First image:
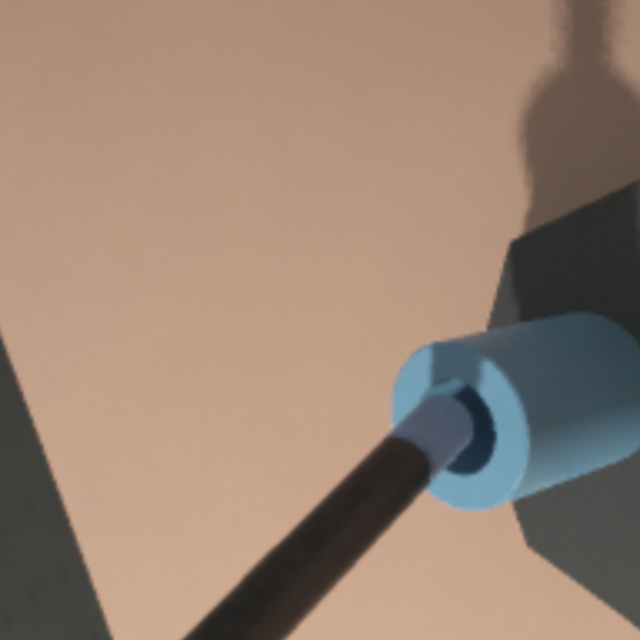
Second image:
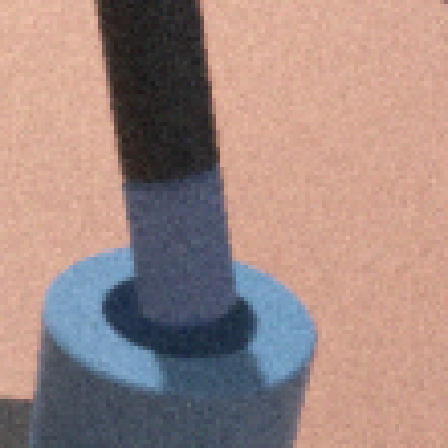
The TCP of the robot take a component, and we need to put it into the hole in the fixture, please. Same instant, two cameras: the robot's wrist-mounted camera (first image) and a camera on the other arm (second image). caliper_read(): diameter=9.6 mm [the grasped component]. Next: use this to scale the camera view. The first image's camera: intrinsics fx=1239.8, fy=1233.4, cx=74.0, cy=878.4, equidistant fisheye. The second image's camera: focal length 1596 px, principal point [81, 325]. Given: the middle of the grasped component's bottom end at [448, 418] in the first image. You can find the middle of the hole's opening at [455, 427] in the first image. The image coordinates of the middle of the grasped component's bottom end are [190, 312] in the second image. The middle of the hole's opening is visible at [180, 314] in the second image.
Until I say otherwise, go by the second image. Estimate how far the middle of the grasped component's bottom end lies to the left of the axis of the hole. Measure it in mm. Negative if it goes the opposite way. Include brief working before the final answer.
Leading end at [190, 312], hole at [180, 314]
Gap along the axis ≈ 1.4 mm
Pushed straight in, it lands at [188, 323]
Its miss has a component of 9.7 px right
Scale that way ≈ 10.12 px/mm
Offset = 9.7 / 10.12 = 1.0 mm
=> -1.0
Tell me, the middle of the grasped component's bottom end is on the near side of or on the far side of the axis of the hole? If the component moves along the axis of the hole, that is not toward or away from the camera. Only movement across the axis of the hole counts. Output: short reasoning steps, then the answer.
The second image: leading end at [190, 312], hole at [180, 314]
The first image: leading end at [448, 418], hole at [455, 427]
Let g be the gap along the axis, d the offset away from the second image's camera, and s the offset to the right in the second image
s ≈ 1.0 mm
In the second image it looks 0.4 mm out along the axis: 0.85 g + 0.53 d = 0.4
In the first image it looks -1.7 mm across the axis (down is positive): 0.69 d - 0.73 s = -1.7
Solving: g = 1.3 mm, d = -1.4 mm
=> near side
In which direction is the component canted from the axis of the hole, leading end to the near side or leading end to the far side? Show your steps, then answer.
If it were straight, the component would be seen about 58° from end-on
It's seen about 69° from end-on
Its back end leans 69 - 58 = 11° to the far side, so its leading end points to the near side
=> near side
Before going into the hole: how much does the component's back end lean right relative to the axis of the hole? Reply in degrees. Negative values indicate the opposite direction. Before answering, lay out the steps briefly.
Leading end at [190, 312]
20 mm back along its center line: [163, 114]
If it were straight, that would be at [219, 128]
The difference has a component of 58.8 px left
At about 10.83 px/mm, that's 58.8 / 10.83 = 5.4 mm
Its back end leans asin(5.4 / 20) = 16° that way, so its leading end points right
=> -16
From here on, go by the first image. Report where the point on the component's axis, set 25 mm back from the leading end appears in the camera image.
[370, 499]
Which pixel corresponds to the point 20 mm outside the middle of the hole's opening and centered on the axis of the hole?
[370, 454]
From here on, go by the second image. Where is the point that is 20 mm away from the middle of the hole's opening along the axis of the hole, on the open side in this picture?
[208, 133]
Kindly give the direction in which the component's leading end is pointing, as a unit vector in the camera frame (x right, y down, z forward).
[0.15, 0.92, 0.36]
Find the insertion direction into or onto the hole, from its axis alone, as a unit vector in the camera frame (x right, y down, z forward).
[-0.10, 0.83, 0.55]
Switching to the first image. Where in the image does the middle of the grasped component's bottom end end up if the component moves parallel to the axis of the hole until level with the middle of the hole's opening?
[454, 416]
